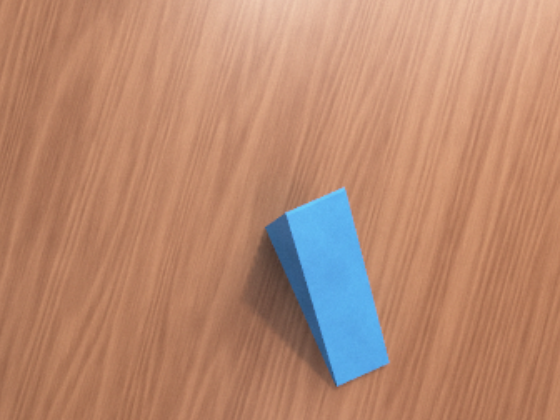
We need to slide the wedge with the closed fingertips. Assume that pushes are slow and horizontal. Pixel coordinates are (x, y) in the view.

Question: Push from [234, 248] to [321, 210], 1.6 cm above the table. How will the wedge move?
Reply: It slides, and turns clockwise by about 40° (seen from above).
